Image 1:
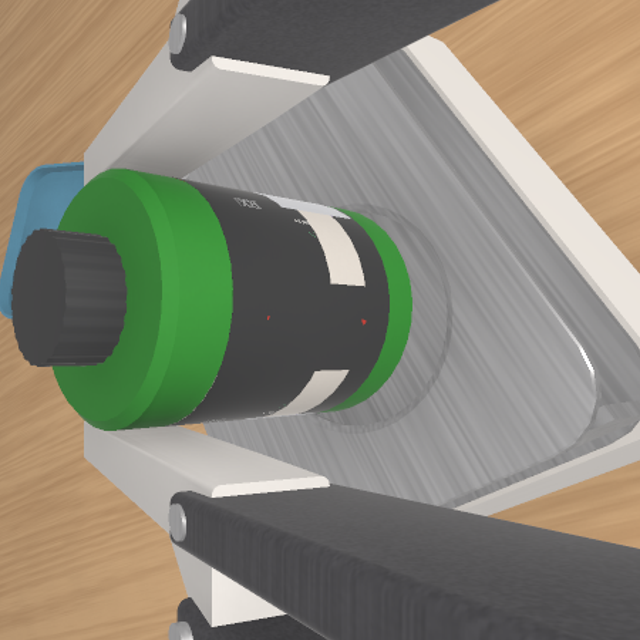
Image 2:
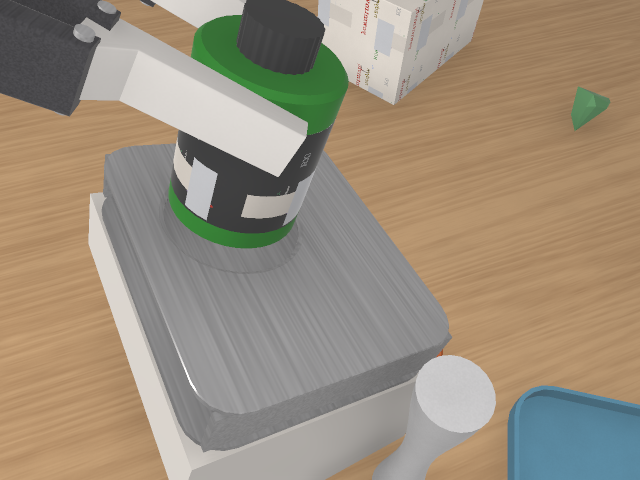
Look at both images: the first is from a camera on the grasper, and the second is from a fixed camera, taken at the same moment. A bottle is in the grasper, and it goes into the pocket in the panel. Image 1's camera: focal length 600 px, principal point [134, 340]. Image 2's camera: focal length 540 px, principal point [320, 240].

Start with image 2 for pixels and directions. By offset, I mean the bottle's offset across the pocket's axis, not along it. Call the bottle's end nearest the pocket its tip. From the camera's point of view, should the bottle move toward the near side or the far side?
Toward the far side.

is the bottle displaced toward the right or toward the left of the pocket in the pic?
toward the left

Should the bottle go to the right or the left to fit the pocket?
It should go to the right.
